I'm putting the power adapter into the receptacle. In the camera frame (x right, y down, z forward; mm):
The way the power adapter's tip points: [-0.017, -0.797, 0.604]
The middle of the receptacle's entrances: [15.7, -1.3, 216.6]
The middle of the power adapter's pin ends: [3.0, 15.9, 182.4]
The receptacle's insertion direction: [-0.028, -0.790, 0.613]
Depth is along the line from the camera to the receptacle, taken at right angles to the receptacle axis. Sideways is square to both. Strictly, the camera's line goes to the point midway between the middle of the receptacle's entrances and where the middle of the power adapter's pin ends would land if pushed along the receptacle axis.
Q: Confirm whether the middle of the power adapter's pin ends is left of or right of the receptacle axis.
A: left
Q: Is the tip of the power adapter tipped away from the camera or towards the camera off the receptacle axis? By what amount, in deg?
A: towards, 1°
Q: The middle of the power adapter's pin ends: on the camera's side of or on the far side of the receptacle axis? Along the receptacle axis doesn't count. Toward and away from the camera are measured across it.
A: camera's side
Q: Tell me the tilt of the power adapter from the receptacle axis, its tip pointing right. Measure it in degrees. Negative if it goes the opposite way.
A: 1
